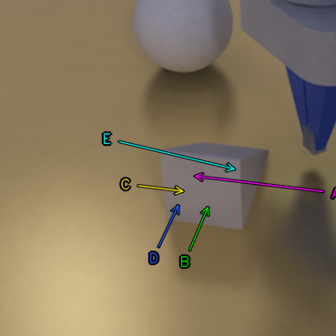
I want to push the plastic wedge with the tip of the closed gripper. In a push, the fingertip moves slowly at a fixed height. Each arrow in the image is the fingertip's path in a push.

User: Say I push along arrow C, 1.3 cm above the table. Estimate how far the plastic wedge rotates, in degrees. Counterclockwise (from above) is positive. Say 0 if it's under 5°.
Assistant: 23
